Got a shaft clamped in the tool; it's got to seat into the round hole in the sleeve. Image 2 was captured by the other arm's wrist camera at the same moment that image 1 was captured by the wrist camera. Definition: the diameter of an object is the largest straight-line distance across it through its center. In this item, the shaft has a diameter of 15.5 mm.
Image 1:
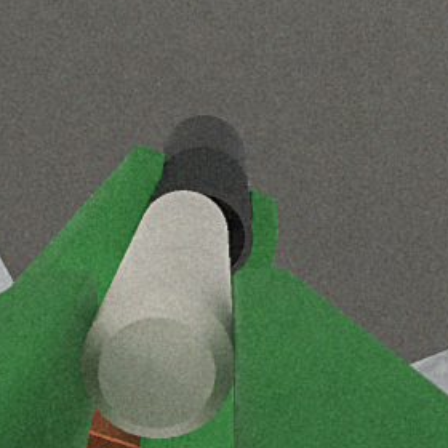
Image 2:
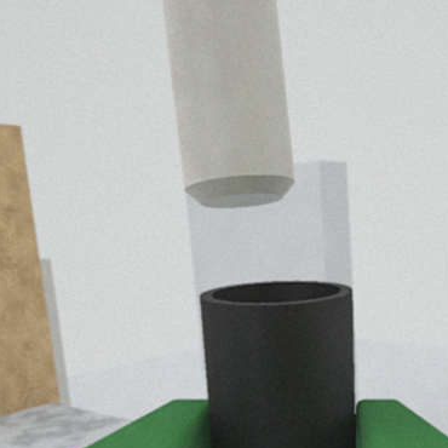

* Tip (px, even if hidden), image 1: (184,231)
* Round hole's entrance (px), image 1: (199,237)
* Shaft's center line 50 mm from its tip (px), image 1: (168,312)
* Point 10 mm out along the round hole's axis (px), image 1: (198,258)
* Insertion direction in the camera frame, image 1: [-0.02, -0.36, 0.93]
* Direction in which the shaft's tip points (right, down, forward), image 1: [-0.03, -0.19, 0.98]
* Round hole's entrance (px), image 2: (276,291)
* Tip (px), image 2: (242,201)
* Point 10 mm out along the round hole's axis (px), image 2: (272,217)
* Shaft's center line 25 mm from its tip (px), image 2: (221,15)
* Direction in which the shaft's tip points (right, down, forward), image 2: [0.10, 0.99, 0.10]
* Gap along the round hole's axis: 12.1 mm
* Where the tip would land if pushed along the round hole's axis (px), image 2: (247,287)
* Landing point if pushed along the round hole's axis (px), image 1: (186,208)
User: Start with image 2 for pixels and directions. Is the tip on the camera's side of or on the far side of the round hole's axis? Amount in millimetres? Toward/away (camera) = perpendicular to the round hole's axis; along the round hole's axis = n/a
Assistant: Far side, 5.1 mm
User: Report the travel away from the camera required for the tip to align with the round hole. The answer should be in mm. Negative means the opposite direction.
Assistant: -5.1
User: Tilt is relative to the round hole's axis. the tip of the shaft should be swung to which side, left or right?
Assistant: left
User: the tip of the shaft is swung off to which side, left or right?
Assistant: right
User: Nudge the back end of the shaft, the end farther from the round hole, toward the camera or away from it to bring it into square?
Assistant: Toward the camera
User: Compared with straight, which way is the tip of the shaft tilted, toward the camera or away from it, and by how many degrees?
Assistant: Toward the camera, 10°
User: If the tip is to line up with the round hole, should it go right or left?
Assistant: Right
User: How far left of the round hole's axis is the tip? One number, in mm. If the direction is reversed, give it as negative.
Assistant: 4.1
